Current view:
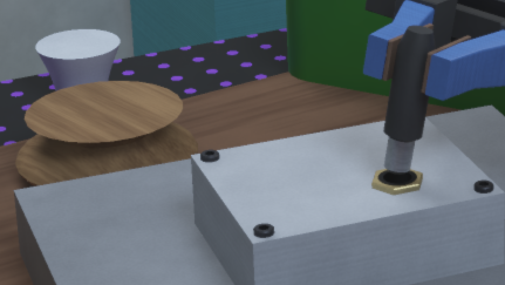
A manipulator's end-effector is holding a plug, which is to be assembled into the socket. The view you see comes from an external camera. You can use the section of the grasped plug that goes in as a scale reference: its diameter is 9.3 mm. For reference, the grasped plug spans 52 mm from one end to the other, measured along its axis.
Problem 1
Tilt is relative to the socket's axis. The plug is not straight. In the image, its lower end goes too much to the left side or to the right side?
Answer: left
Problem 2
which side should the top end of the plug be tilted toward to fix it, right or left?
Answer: left
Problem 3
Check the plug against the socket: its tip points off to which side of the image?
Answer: Left
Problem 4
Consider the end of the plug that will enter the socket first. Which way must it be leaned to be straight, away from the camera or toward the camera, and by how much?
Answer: Away from the camera, 3°
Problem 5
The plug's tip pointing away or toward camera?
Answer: toward
